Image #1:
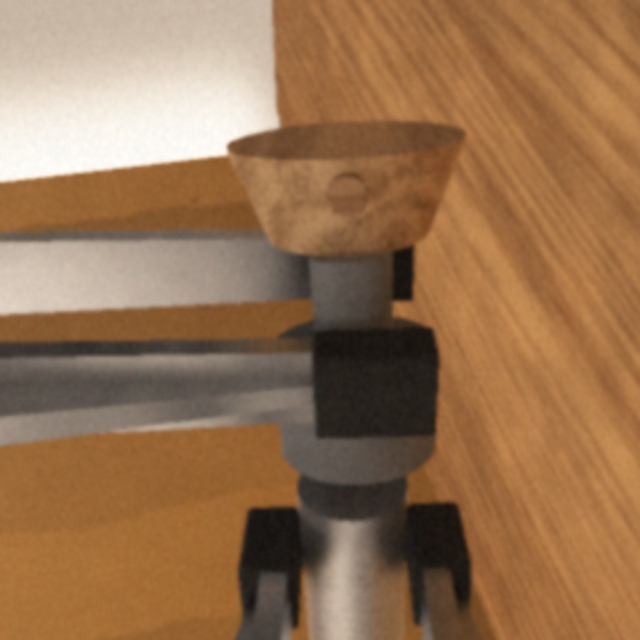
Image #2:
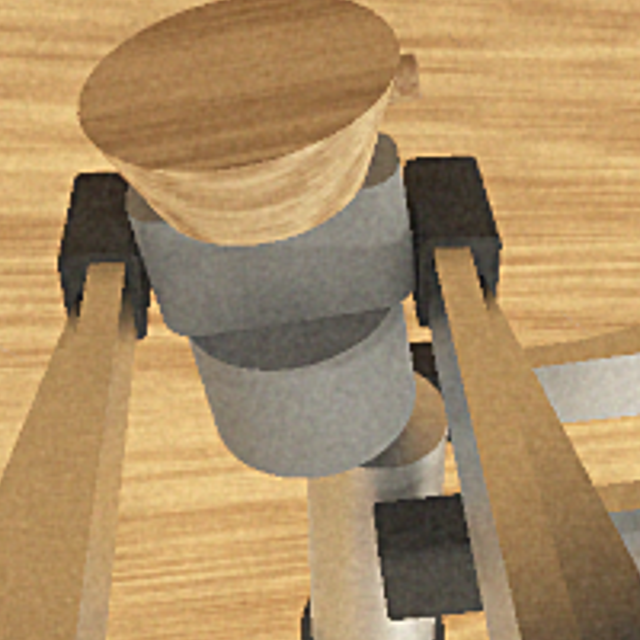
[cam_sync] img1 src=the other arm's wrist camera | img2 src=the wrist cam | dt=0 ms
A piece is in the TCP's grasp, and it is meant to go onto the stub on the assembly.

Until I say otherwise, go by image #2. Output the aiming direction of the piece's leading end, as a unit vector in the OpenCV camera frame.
[0.19, 0.80, 0.57]
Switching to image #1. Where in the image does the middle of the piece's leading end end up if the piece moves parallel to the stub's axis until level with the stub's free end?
(359, 454)
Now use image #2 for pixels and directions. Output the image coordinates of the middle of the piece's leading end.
(313, 397)
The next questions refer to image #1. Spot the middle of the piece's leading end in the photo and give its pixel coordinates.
(359, 445)
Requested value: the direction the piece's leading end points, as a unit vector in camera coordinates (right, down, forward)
[0.05, 0.87, 0.49]
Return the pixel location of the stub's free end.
(352, 484)
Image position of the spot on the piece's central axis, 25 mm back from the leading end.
(353, 325)
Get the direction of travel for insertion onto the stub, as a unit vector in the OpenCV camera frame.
[0.03, 0.79, 0.61]
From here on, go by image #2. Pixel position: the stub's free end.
(376, 413)
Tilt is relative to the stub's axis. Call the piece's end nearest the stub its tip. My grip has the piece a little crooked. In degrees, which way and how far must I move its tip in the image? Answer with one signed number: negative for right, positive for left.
8.3°
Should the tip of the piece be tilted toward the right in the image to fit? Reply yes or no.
no
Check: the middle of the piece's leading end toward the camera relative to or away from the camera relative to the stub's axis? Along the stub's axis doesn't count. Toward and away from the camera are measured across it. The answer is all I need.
away
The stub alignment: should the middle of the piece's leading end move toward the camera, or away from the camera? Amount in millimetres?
0.9 mm toward
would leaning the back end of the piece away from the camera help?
yes
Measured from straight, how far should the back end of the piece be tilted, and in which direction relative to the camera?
1.7°, away from the camera
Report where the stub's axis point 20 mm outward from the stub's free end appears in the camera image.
(377, 312)
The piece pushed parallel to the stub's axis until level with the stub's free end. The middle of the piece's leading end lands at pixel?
(314, 408)
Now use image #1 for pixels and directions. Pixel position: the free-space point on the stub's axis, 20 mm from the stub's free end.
(349, 396)
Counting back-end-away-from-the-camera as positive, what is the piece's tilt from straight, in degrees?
8.4 degrees
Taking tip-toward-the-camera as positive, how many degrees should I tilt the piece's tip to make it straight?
-8.4 degrees
